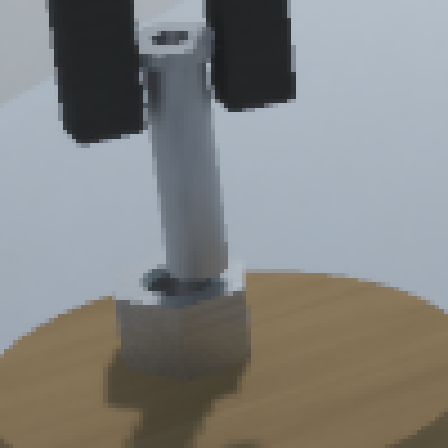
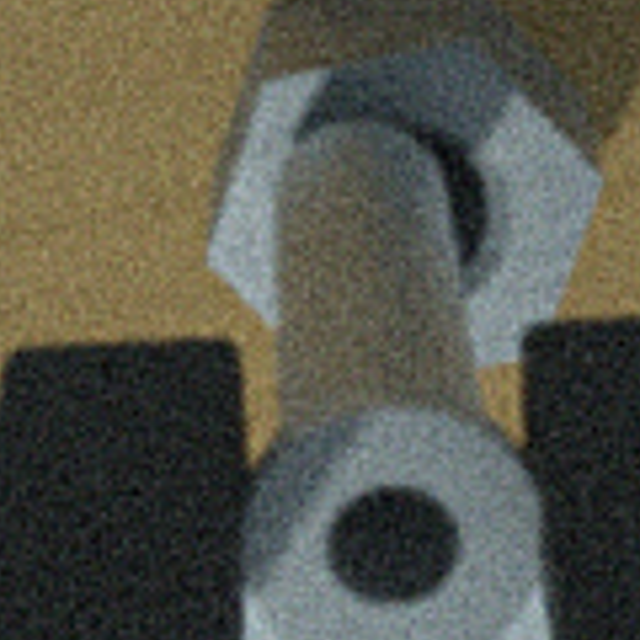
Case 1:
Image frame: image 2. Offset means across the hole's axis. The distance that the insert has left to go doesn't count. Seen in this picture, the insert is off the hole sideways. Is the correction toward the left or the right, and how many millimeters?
Toward the right, 2.1 mm
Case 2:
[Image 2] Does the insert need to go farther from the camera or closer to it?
Farther from the camera, by 2.1 mm.
